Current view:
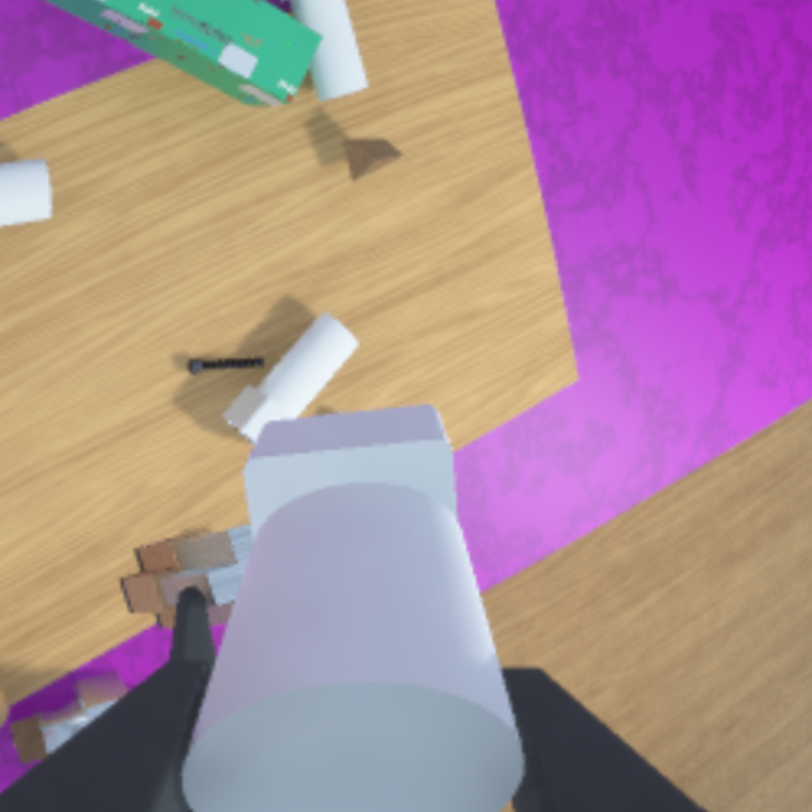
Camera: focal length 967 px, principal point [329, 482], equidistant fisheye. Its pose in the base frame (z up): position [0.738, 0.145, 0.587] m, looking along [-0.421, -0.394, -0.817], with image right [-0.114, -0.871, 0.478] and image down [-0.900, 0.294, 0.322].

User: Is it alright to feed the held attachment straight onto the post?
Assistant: No. Tilt the held attachment's rear end 19° up in the image and 28° farther from the camera, pivoting on its leading end. Roll it 8° counterclockwise, as seen from its rear end. Shift the held attachment 11.5 mm down in the image and 1.6 mm farther from the camera. Then push it straight on.
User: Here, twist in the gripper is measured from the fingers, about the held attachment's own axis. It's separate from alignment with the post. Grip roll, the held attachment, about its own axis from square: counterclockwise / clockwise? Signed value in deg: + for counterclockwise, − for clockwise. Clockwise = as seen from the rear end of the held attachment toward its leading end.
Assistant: 7
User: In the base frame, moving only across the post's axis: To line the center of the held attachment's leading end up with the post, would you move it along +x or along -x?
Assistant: -x
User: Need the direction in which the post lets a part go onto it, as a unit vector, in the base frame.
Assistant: [-0.45, 0.00, -0.89]
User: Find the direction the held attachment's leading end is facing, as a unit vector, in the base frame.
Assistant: [-0.15, -0.49, -0.86]
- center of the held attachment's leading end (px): [357, 498]
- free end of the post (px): [258, 574]
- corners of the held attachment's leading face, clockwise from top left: [258, 421], [438, 402], [452, 570], [282, 587]
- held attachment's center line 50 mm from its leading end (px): [355, 618]
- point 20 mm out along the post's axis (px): [286, 571]
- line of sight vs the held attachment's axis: 17°
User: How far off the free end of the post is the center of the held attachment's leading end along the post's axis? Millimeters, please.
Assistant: Can't tell exactly from this far: probably 53 to 77 mm. A closer look would settle it.
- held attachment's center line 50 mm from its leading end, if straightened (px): [517, 456]
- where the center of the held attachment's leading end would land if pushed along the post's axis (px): [243, 527]
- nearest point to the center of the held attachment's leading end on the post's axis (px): [378, 561]
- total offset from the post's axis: 11.6 mm
